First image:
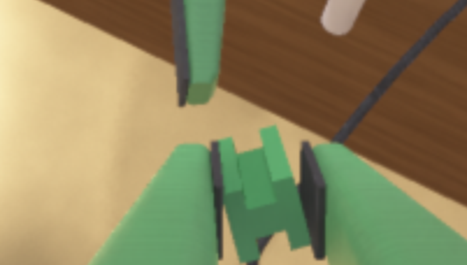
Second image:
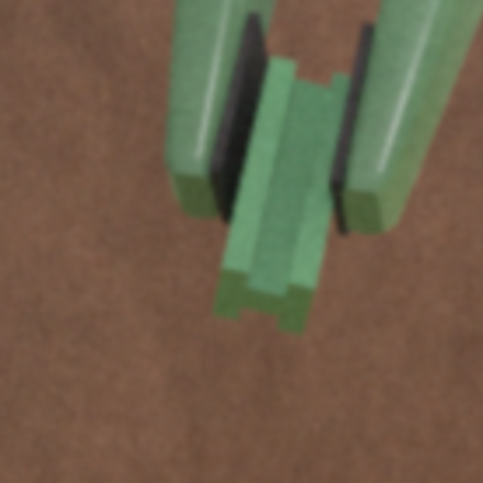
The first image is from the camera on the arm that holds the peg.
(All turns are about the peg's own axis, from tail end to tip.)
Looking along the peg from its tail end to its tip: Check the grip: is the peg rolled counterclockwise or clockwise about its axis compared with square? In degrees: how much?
counterclockwise, 15 degrees
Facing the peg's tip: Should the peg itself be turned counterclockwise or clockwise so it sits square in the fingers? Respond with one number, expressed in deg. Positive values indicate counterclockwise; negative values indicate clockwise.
15
